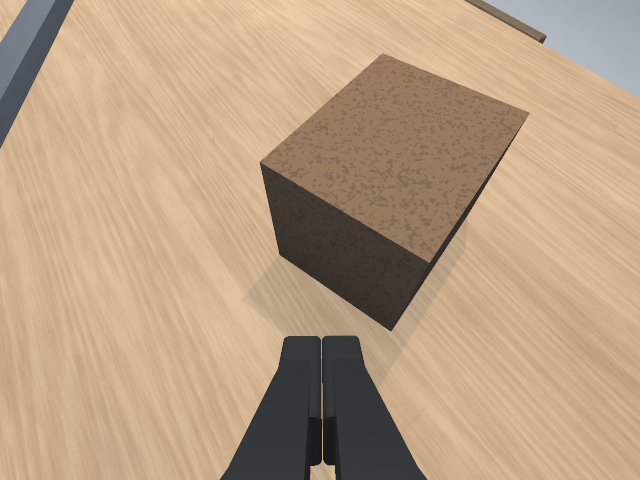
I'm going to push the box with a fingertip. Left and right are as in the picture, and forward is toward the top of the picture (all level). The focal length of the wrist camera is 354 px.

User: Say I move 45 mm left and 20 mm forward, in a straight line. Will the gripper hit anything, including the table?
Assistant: No.

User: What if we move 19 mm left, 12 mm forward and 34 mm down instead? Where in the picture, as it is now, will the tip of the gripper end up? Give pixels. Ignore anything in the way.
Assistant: (271, 343)
